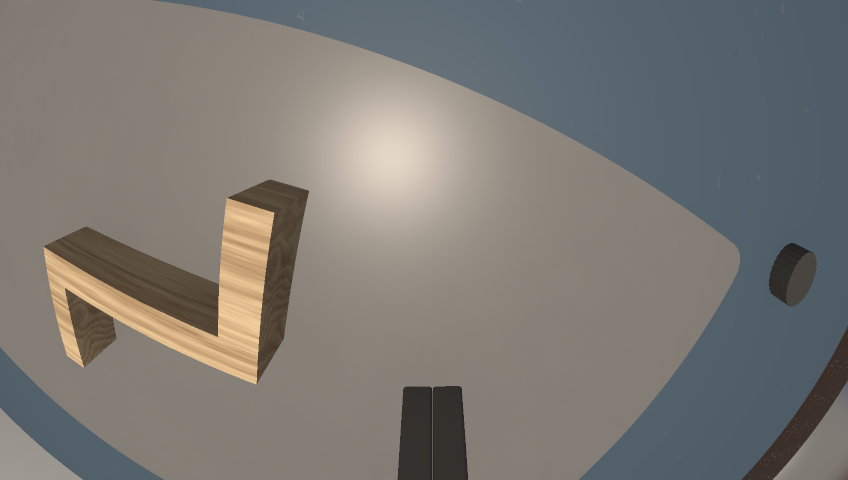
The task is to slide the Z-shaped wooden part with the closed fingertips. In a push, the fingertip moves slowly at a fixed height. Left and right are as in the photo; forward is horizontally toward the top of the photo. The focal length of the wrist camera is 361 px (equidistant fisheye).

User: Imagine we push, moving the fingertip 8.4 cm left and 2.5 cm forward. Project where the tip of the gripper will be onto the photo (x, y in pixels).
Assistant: (212, 328)

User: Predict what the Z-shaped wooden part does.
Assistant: It slides along with almost no turn.
